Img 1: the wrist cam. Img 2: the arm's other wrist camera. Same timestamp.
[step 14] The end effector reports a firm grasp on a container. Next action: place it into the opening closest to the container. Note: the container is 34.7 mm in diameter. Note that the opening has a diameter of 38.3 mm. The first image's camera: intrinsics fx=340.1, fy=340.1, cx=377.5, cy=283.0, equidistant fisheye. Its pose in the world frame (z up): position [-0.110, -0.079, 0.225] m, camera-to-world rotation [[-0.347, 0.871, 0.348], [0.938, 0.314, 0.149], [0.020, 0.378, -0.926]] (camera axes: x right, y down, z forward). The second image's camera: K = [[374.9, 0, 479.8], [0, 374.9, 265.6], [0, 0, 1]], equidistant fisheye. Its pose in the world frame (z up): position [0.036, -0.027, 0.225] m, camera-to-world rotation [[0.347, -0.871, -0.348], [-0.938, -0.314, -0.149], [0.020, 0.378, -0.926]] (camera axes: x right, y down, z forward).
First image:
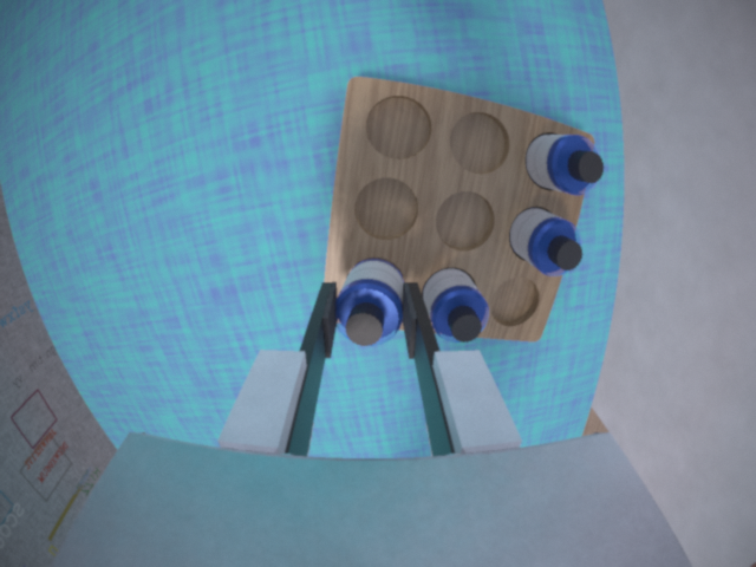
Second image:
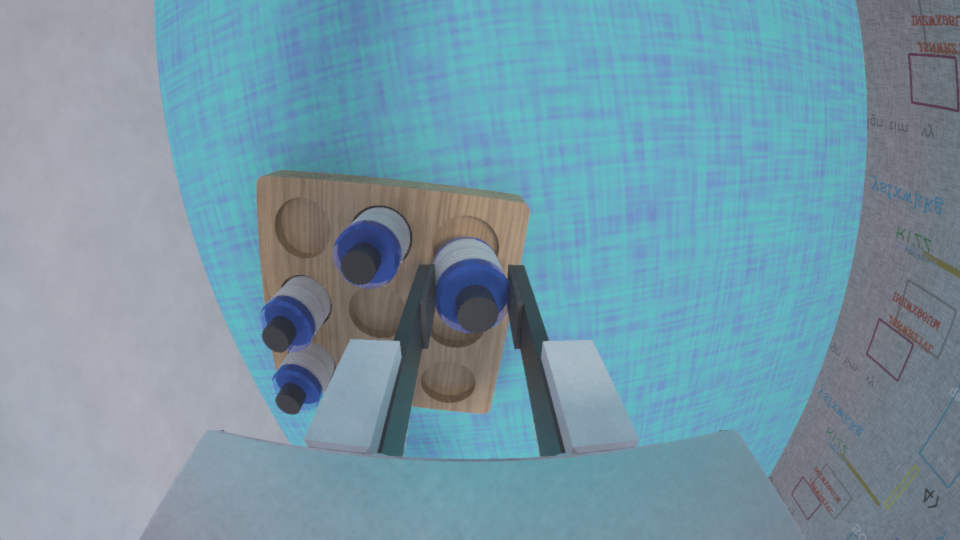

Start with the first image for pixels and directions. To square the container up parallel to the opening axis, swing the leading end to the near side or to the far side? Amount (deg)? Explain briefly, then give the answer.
Leading end at (375, 285)
50 mm back along its center line: (364, 325)
If it were straight, that would be at (377, 326)
The difference has a component of 0.8 px to the near side
At about 1.86 px/mm, that's 0.8 / 1.86 = 0.4 mm
Its rear end leans asin(0.4 / 50) = 0° that way
Answer: 0°

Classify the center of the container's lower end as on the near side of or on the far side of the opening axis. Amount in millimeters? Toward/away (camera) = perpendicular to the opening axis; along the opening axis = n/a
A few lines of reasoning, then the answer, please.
The first image: leading end at (375, 285), opening at (375, 285)
The second image: leading end at (465, 265), opening at (465, 248)
Let g be the gap along the axis, d the offset away from the first image's camera, and s the offset to the right in the first image
s ≈ 0.3 mm
In the first image it looks -0.2 mm out along the axis: 0.38 g + 0.92 d = -0.2
In the second image it looks 9.5 mm out along the axis: 0.33 g - 0.94 d + 0.08 s = 9.5
Solving: g = 12.9 mm, d = -5.5 mm
Answer: near side, 5.5 mm

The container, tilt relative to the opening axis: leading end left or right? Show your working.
Leading end at (375, 285)
50 mm back along its center line: (364, 325)
If it were straight, that would be at (377, 326)
The difference has a component of 12.3 px left
At about 2.14 px/mm, that's 12.3 / 2.14 = 5.7 mm
Its rear end leans asin(5.7 / 50) = 7° that way, so its leading end points right
Answer: right
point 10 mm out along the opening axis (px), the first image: (375, 291)
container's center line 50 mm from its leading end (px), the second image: (476, 310)
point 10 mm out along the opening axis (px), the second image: (465, 254)
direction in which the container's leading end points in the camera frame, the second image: [-0.14, -0.38, 0.92]
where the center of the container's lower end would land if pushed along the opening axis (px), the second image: (465, 257)
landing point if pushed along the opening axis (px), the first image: (375, 277)

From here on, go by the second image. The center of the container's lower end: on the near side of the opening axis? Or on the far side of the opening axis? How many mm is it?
far side, 5.6 mm

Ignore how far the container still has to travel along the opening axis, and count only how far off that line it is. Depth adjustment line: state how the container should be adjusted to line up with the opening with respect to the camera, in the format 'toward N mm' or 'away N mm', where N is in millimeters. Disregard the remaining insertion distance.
toward 5.6 mm
